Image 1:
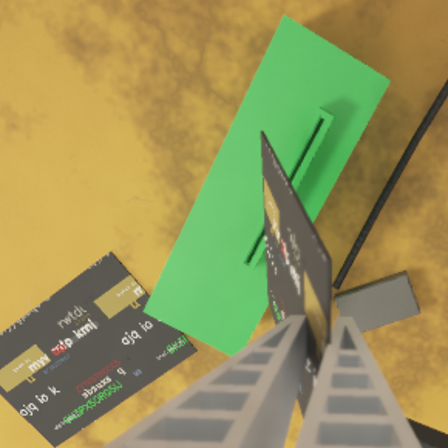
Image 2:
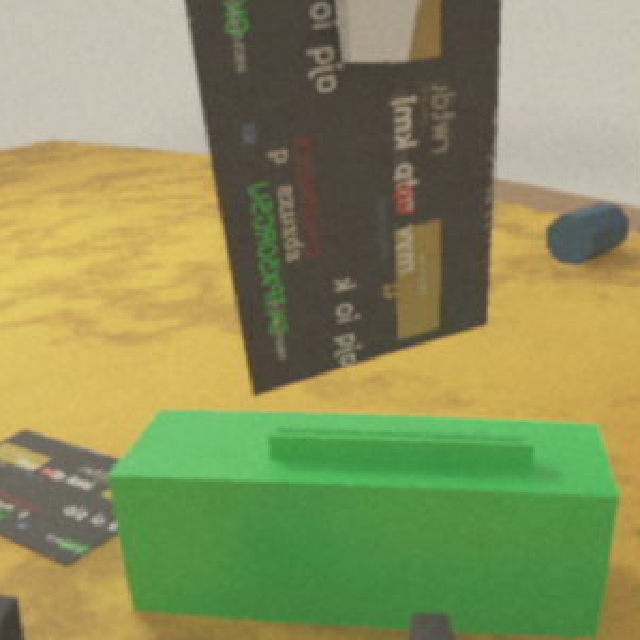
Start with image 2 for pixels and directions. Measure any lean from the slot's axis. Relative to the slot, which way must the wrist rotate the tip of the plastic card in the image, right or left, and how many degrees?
Left, 2 degrees

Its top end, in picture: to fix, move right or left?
right

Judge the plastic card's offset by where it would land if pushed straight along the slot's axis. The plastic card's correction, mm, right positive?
5.8 mm

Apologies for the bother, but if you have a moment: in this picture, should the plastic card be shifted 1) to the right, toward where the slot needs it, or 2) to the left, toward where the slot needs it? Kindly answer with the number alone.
1

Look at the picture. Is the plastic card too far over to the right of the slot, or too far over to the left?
left

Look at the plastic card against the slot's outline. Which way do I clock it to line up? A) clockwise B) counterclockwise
A

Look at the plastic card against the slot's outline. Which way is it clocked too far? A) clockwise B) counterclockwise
B

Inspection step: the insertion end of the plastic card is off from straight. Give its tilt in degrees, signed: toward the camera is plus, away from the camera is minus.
-20°
